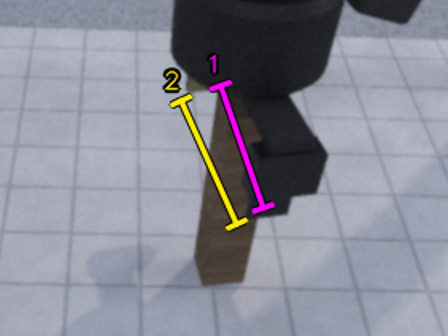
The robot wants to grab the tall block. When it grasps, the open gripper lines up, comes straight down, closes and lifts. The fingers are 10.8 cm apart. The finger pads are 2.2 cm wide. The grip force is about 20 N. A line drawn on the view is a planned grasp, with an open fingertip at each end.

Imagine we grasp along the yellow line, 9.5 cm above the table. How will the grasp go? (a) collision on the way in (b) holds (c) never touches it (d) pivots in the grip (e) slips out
b
